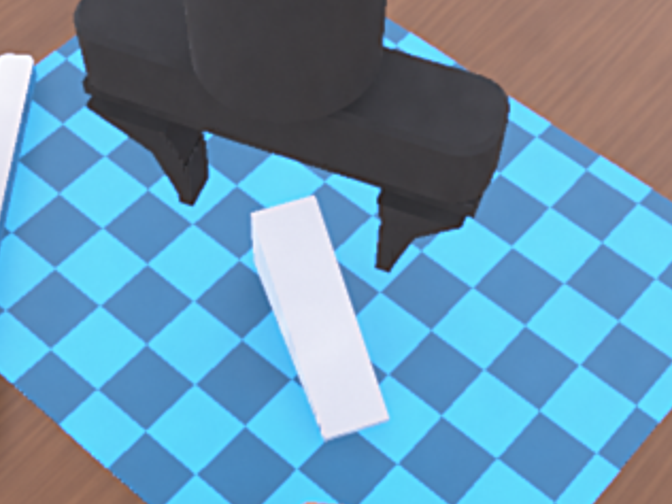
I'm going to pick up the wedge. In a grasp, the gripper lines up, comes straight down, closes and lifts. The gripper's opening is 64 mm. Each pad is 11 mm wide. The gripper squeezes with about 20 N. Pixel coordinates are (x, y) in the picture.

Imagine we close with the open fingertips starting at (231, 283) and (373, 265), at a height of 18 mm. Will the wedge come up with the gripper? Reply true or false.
true
